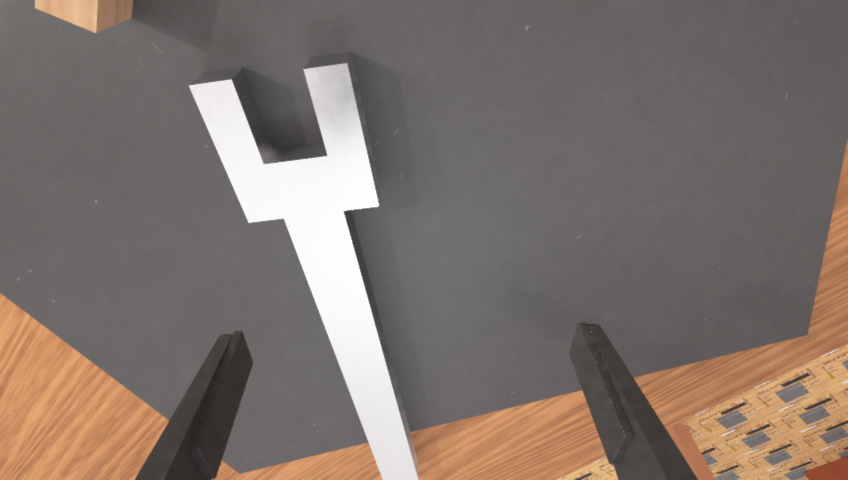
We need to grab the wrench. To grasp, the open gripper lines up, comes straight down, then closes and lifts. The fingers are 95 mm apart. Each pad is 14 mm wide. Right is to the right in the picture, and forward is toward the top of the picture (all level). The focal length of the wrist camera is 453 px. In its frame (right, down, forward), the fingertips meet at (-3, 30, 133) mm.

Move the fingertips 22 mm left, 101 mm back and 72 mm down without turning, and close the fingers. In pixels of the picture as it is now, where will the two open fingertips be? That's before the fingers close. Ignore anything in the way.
(286, 364) and (458, 359)

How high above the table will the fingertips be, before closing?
7 mm

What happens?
It swings in the fingers, since they grip too far from its center of mass.

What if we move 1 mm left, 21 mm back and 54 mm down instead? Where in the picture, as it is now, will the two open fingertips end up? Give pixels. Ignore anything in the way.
(292, 276) and (521, 271)

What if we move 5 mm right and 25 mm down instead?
(285, 286) and (566, 280)
